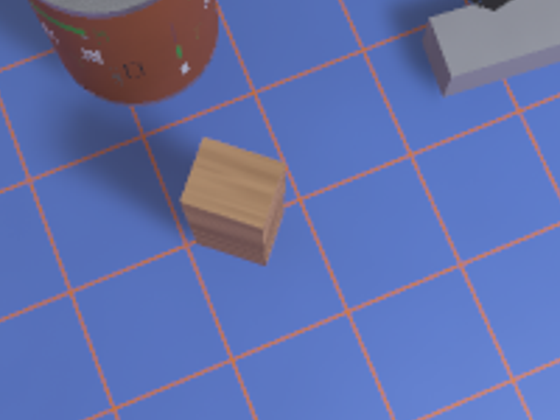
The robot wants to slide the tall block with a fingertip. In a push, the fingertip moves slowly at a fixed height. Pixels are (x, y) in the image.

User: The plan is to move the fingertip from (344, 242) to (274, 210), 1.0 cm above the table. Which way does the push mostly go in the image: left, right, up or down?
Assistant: left

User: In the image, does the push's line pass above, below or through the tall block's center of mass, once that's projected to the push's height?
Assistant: Above it

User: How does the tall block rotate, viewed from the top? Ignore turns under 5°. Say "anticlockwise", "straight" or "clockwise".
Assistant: anticlockwise
